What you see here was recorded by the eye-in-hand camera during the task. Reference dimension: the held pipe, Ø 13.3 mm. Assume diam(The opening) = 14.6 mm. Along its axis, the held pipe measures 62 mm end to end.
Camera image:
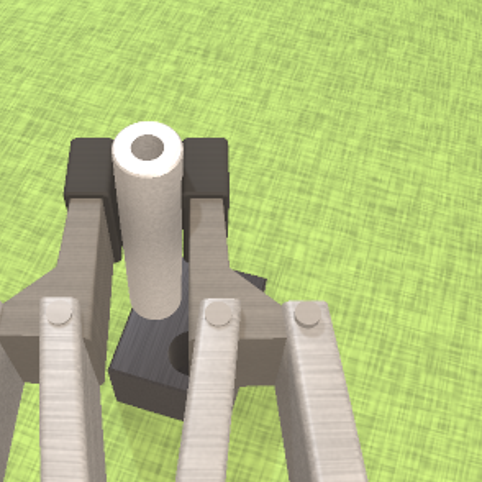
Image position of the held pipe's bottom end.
[155, 296]
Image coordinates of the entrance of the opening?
[192, 353]
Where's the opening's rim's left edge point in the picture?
[168, 354]
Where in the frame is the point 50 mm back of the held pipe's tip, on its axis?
[149, 185]
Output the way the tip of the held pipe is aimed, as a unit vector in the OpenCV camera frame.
[-0.03, 0.56, 0.83]
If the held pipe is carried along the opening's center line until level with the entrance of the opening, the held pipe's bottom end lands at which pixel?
[160, 347]
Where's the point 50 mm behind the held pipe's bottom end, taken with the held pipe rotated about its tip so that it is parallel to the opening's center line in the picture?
[144, 180]
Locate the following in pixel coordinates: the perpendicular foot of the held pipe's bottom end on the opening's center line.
[192, 302]
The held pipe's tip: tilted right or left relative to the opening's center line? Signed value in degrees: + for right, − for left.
-1
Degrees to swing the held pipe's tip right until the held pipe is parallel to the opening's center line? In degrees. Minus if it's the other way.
1
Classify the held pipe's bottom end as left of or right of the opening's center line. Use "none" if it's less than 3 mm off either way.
Left
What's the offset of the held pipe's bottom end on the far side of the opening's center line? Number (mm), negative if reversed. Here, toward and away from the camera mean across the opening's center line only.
2.2
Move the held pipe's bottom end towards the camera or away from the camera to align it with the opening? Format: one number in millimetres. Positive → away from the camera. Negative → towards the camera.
-2.2
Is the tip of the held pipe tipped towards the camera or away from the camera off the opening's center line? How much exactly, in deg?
Away, 1°
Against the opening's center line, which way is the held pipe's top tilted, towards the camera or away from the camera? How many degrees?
Towards, 1°
